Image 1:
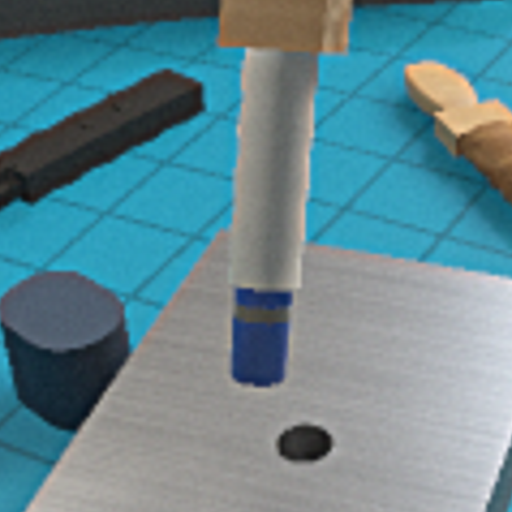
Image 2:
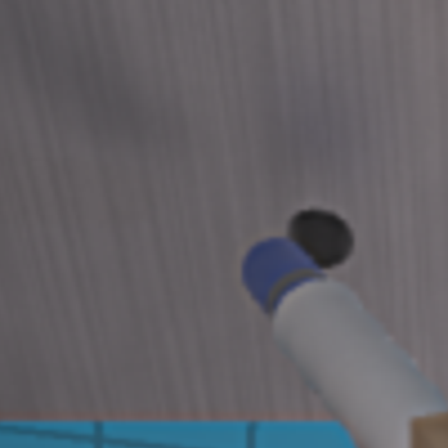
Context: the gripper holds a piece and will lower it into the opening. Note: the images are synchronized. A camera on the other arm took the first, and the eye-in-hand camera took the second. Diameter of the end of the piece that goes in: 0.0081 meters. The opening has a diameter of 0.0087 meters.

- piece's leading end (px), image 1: (257, 380)
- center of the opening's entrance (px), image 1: (304, 443)
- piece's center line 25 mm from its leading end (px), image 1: (269, 206)
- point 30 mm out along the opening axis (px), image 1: (295, 282)
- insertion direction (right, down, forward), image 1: [-0.01, 0.67, 0.74]
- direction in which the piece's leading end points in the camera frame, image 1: [-0.09, 0.93, 0.37]
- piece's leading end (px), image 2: (271, 265)
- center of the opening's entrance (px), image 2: (319, 239)
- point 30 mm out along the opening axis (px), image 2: (299, 377)
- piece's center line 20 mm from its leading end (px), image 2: (338, 346)
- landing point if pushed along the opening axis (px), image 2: (282, 203)
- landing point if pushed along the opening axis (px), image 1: (264, 454)

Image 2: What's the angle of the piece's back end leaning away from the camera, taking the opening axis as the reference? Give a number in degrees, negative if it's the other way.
-9.2

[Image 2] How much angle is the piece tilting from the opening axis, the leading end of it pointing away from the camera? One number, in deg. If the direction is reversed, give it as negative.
9.2

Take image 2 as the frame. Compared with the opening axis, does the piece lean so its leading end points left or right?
left

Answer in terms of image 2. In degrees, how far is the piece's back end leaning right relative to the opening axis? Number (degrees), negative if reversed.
25.2

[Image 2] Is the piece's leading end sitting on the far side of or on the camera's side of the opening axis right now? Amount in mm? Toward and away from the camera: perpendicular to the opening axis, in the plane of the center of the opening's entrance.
4.0 mm to the camera's side
